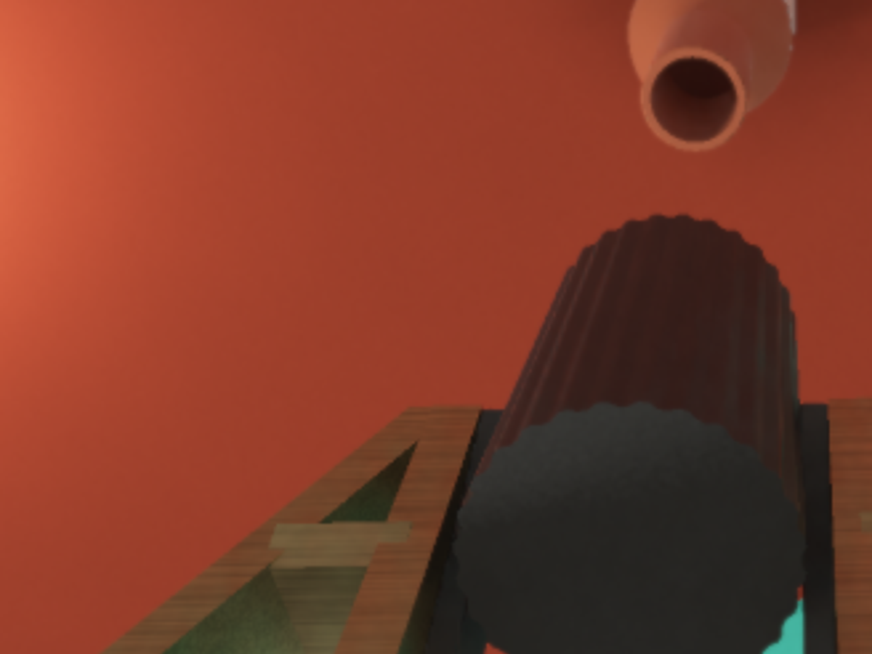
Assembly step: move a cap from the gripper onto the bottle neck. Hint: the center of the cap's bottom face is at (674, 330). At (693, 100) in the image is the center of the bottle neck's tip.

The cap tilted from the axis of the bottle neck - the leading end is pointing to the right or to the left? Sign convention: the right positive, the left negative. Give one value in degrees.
-0.1
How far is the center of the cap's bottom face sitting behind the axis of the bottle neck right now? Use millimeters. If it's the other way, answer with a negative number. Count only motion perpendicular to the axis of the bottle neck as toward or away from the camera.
+6
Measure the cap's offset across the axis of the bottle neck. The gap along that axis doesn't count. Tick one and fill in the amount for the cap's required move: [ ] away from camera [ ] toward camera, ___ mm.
Toward camera, 6 mm
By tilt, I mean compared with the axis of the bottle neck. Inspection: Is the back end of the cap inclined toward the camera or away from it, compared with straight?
The back end is inclined 2.9° toward the camera.
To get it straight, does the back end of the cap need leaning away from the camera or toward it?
Away from the camera
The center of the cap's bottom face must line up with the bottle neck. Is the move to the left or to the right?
left
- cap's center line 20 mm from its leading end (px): (651, 455)
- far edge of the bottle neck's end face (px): (682, 149)
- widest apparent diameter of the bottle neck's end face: 108 px
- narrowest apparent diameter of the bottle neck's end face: 103 px
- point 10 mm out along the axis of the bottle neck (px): (686, 127)
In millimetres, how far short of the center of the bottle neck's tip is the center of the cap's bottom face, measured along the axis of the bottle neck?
Hard to tell when looking along the axis: roughly 37 to 51 mm. A side view would settle it.
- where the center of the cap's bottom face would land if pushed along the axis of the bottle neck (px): (708, 160)
